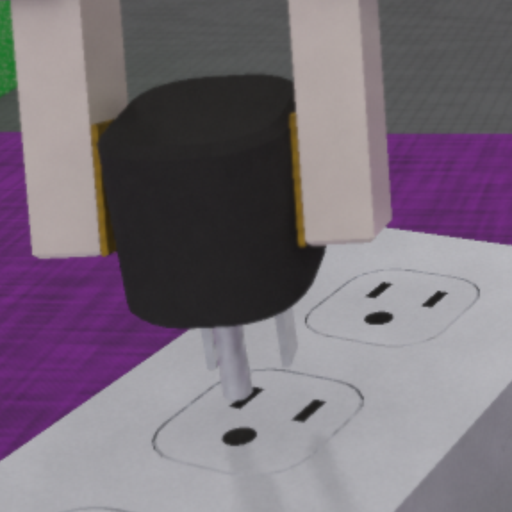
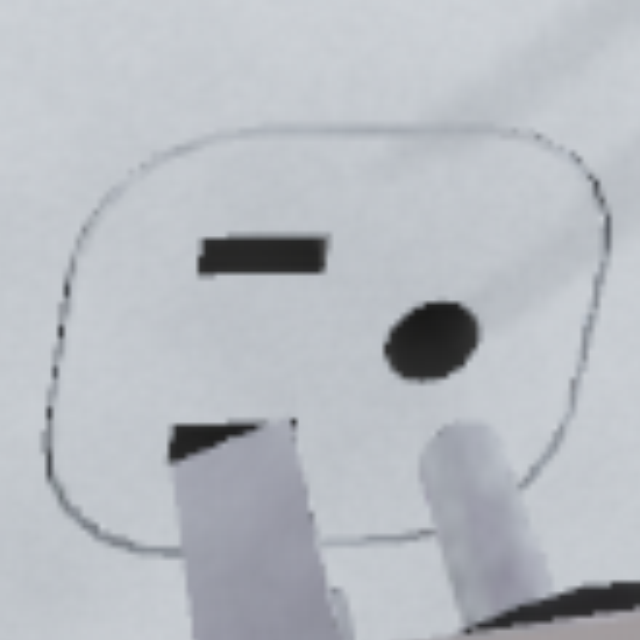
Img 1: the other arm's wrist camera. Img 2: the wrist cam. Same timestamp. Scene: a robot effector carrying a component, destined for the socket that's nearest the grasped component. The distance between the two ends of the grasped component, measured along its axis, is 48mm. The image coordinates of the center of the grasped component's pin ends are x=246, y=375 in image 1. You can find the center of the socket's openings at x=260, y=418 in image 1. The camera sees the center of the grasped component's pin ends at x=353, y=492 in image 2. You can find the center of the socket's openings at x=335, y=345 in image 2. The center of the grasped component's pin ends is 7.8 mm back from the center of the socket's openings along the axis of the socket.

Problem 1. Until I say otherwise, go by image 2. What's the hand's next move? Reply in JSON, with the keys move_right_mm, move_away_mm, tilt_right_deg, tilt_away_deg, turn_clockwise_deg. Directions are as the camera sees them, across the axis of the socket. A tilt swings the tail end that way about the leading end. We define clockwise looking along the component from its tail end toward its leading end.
{"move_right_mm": 0.6, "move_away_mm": -1.7, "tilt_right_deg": -2, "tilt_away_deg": -1, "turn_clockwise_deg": 22}
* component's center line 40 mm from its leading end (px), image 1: x=211, y=153
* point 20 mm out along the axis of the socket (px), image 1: x=248, y=310
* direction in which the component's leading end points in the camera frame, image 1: [0.06, 0.94, 0.34]
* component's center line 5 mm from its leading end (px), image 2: x=376, y=582
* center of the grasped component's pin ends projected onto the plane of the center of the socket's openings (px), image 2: x=329, y=371
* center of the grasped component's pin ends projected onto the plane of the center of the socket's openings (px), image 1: x=251, y=416
